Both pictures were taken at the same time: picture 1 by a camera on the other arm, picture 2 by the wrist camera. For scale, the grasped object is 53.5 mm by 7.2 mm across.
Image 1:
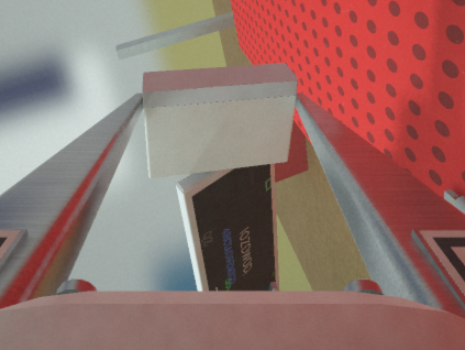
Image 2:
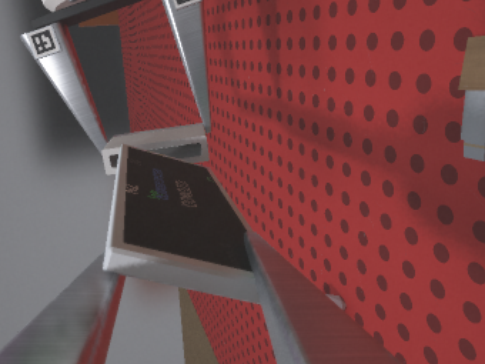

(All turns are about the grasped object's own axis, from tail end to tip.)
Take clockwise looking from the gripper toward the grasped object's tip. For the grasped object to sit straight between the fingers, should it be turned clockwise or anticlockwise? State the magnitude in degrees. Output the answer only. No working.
18° anticlockwise
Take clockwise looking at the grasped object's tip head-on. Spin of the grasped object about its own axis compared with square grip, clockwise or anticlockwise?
anticlockwise
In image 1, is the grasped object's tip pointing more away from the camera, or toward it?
toward
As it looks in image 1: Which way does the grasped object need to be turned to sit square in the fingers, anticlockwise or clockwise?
clockwise
